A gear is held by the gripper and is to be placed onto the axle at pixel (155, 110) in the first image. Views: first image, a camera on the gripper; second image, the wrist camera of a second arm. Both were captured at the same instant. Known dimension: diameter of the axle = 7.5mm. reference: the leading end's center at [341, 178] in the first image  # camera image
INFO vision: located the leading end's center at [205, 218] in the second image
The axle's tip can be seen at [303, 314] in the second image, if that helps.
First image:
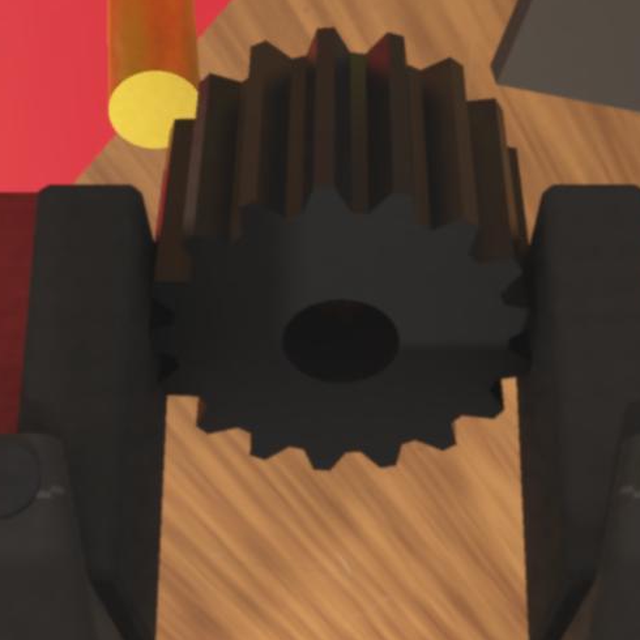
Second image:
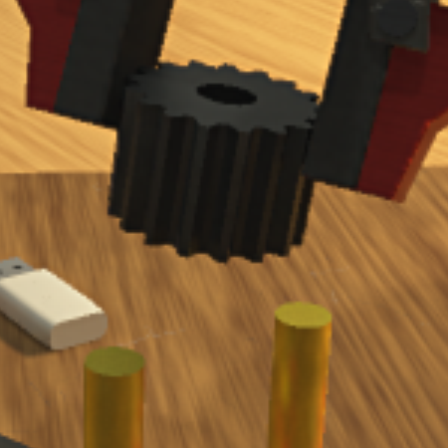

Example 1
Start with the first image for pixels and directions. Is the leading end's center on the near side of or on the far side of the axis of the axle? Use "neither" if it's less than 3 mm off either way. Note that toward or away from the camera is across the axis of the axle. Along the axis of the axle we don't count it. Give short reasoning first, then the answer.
The first image: leading end at [341, 178], axle at [155, 110]
The second image: leading end at [205, 218], axle at [303, 314]
Let g be the gap along the axis, d the offset away from the first image's camera, and s the offset to the right in the first image
s ≈ 13.6 mm
In the first image it looks 5.4 mm out along the axis: 0.58 g + 0.81 d - 0.08 s = 5.4
In the second image it looks 11.5 mm out along the axis: 0.9 g + 0.43 d + 0.07 s = 11.5
Solving: g = 12.0 mm, d = -0.6 mm
Answer: neither

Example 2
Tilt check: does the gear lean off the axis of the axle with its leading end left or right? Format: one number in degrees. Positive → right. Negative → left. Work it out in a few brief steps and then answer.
Leading end at [341, 178]
10 mm back along its center line: [340, 267]
If it were straight, that would be at [357, 266]
The difference has a component of 16.1 px left
At about 14.2 px/mm, that's 16.1 / 14.2 = 1.1 mm
Its rear end leans asin(1.1 / 10) = 6° that way, so its leading end points right
Answer: +6
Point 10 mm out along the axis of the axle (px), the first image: [159, 187]
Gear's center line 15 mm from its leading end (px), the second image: [223, 112]
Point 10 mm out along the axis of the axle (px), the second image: [308, 245]
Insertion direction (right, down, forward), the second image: [-0.02, 0.95, 0.32]
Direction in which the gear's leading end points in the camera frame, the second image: [-0.12, 0.93, 0.35]
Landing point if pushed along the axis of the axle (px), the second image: [202, 300]
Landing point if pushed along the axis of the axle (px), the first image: [324, 86]
